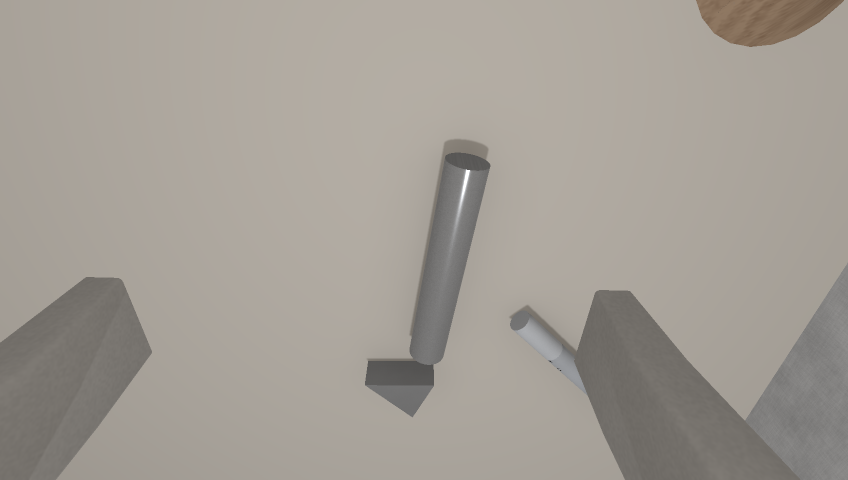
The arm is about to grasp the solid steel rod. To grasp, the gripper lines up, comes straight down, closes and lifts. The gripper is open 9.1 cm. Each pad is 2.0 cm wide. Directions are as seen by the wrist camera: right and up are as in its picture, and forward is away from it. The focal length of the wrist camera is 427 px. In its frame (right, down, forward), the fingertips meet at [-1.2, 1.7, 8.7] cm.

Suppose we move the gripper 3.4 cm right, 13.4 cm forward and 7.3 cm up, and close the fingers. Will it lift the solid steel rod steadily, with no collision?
No.

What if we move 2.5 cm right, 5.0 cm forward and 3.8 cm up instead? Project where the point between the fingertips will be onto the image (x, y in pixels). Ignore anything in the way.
[463, 174]
